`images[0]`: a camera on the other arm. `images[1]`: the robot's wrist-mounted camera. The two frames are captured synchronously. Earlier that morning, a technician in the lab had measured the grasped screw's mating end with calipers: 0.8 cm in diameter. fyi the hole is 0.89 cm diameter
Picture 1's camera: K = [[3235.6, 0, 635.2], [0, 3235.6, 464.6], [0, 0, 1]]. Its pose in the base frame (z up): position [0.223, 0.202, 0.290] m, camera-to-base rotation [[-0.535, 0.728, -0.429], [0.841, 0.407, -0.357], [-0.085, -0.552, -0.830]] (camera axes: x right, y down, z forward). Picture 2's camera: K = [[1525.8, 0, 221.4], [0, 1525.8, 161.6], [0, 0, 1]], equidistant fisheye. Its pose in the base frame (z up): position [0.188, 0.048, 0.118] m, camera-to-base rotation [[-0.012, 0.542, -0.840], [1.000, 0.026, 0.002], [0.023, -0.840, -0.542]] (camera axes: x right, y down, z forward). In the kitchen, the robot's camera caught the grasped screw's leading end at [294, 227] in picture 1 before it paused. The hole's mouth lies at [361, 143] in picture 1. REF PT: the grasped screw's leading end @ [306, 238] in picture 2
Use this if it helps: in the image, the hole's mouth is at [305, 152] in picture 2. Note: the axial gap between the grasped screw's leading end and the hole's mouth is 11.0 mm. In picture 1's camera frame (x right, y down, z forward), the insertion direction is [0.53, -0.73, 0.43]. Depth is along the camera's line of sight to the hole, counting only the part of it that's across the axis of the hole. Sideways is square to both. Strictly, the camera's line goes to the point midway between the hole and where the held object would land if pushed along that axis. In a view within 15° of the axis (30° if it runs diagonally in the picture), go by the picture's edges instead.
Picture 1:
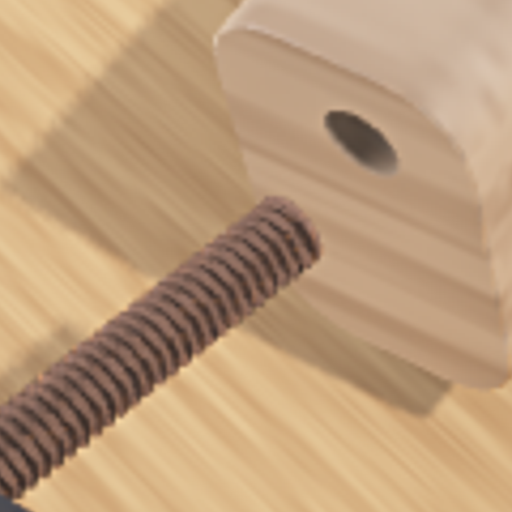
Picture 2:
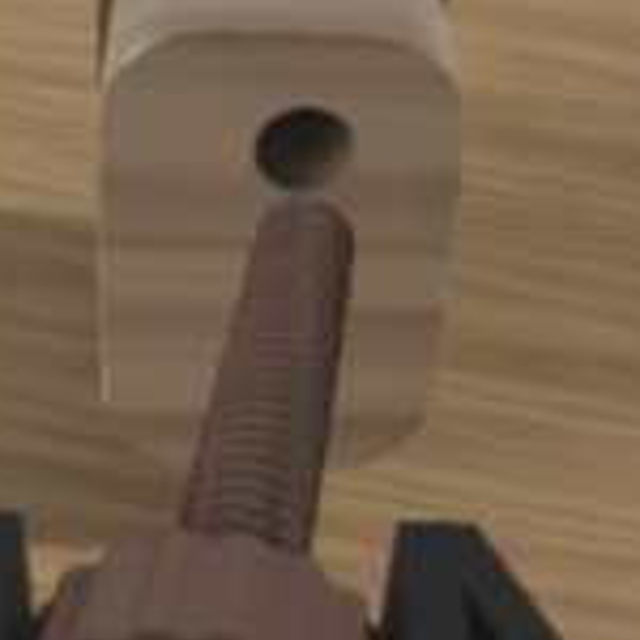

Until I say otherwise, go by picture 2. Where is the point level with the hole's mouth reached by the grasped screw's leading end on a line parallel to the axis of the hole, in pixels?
[301, 161]

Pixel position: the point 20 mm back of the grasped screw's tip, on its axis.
[277, 377]

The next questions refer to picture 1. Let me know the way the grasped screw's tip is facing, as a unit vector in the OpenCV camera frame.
[0.65, -0.59, 0.48]

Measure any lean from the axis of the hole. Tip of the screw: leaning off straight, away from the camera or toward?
Away

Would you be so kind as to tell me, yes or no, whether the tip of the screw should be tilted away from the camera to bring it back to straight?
No

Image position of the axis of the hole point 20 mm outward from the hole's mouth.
[240, 289]

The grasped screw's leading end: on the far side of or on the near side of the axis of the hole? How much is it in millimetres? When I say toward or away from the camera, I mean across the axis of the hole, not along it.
0.9 mm to the far side

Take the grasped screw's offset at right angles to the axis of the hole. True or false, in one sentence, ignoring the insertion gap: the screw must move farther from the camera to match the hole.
False, it must not move farther from the camera.

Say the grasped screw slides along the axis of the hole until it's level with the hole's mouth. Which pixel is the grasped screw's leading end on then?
[360, 148]

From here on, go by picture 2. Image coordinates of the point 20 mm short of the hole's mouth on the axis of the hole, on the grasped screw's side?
[314, 300]

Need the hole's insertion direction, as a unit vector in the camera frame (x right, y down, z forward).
[0.01, -0.54, 0.84]

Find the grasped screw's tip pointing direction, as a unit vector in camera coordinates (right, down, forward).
[0.14, -0.42, 0.90]

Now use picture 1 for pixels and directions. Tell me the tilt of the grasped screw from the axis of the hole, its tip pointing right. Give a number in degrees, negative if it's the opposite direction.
10.5

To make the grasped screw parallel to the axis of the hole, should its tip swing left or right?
left

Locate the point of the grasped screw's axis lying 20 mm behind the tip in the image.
[143, 347]

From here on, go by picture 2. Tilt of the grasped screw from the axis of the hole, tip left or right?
right

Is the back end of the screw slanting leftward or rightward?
It slants leftward.
